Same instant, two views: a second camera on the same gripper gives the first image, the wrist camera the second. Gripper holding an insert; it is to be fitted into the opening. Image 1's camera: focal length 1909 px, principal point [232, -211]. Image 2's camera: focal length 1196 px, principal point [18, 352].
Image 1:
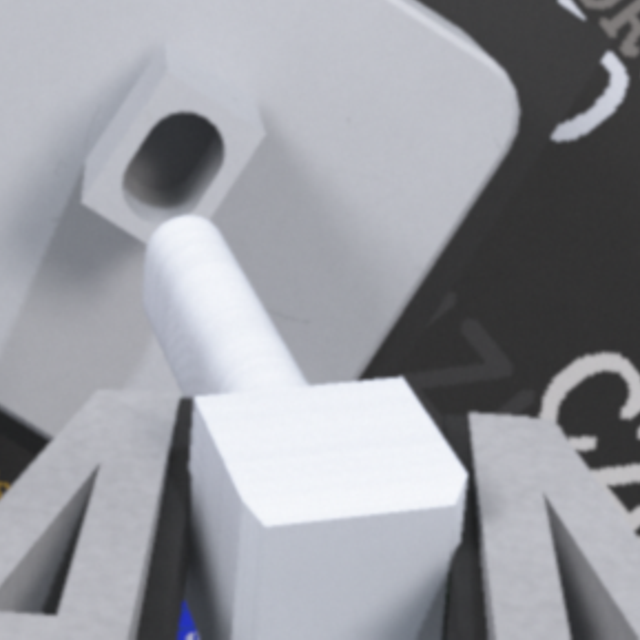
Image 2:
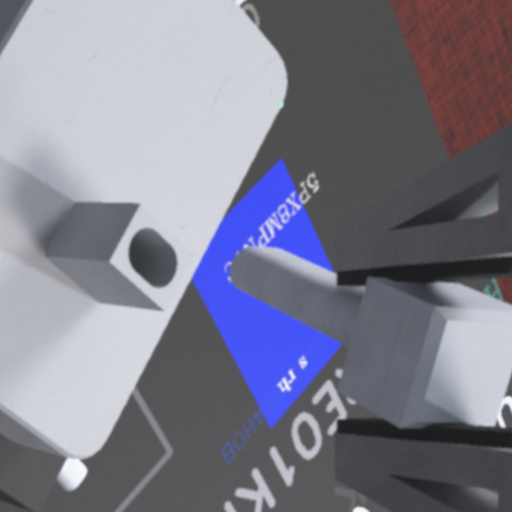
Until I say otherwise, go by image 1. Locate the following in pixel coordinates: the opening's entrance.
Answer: [173, 168]
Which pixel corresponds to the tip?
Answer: [181, 270]
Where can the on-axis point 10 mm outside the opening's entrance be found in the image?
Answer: [176, 200]
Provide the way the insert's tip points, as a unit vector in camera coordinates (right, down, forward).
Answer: [-0.27, -0.24, 0.93]
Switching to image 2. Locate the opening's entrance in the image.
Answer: [153, 258]
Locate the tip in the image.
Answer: [257, 267]
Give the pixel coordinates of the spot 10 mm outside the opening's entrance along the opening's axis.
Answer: [206, 262]
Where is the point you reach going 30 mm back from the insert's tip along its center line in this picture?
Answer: [429, 352]
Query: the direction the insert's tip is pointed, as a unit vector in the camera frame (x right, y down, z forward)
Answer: [-0.40, -0.34, 0.85]
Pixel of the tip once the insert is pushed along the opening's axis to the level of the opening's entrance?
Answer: [141, 259]
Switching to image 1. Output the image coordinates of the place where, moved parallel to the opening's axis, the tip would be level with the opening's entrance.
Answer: [175, 193]
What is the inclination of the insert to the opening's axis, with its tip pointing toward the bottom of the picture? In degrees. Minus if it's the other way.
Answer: -11
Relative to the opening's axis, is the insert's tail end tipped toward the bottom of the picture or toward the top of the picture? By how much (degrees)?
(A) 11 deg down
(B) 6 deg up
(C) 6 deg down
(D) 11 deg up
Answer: A
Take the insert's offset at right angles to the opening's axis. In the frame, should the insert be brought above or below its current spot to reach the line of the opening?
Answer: Above
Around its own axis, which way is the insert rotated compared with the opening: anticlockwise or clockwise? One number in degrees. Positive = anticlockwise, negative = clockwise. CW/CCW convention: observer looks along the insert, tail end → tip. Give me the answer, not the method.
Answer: 31
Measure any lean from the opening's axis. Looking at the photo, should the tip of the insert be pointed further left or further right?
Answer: It should be pointed further right.
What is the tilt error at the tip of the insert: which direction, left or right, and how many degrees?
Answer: Left, 13°
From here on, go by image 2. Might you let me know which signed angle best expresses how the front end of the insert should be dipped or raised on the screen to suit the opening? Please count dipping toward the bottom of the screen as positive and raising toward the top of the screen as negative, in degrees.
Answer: +13°
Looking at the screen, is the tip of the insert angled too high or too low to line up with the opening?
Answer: Too high
